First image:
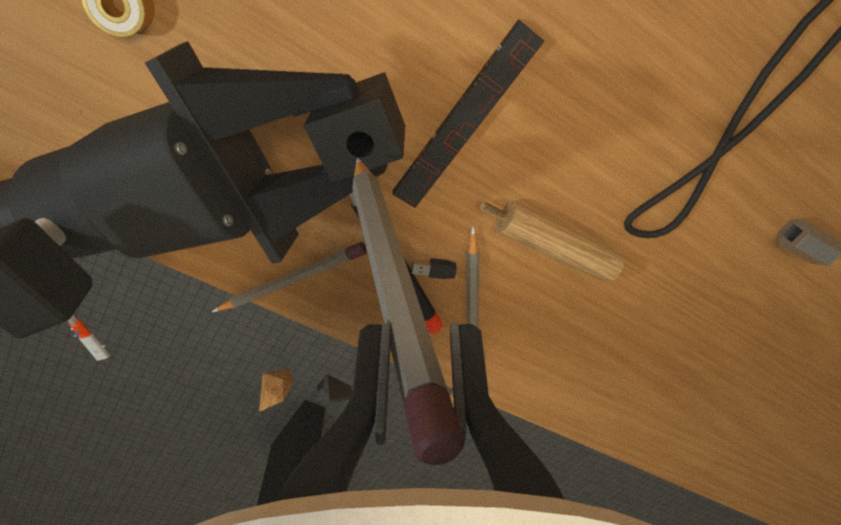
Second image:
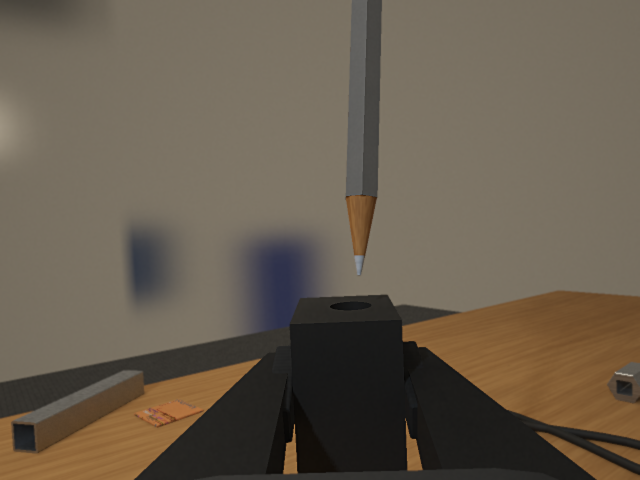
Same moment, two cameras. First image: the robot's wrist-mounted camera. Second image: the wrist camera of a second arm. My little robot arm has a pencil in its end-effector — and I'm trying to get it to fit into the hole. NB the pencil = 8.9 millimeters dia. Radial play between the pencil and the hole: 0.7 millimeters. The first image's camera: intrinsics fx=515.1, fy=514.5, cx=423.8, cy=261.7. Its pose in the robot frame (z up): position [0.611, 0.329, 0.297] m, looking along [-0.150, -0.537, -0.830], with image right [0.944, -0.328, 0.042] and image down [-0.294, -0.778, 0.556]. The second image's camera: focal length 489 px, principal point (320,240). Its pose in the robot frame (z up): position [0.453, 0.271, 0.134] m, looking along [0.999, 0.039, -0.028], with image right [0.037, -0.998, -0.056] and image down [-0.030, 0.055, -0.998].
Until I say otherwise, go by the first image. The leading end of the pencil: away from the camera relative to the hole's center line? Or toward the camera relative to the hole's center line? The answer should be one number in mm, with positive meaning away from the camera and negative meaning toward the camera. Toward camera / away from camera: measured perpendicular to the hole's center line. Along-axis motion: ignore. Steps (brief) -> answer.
The first image: leading end at (358,159), hole at (360,144)
The second image: leading end at (359,275), hole at (350,305)
Let g be the gap along the axis, d the offset away from the first image's camera, and s the offset to the right in the first image
s ≈ 0.5 mm
In the first image it looks 5.3 mm out along the axis: 0.39 g + 0.92 d = 5.3
In the second image it looks 7.2 mm out along the axis: 0.98 g - 0.12 d + 0.17 s = 7.2
Solving: g = 7.6 mm, d = 2.6 mm
So: 2.6

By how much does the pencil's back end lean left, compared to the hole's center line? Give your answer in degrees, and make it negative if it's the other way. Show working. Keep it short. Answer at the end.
Leading end at (358,159)
50 mm back along its center line: (378,231)
If it were straight, that would be at (340,232)
The difference has a component of 36.6 px right
At about 3.58 px/mm, that's 36.6 / 3.58 = 10.2 mm
Its back end leans asin(10.2 / 50) = 12° that way, so its leading end points left
So: -12
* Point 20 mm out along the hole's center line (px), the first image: (354,167)
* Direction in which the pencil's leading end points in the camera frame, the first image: [-0.22, -0.57, 0.79]
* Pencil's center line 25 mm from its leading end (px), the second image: (361,174)
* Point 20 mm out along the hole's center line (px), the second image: (347,224)
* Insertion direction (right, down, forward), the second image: [0.05, 1.00, 0.07]
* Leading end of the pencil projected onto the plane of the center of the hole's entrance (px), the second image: (360,306)
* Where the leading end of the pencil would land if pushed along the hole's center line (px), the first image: (360,151)
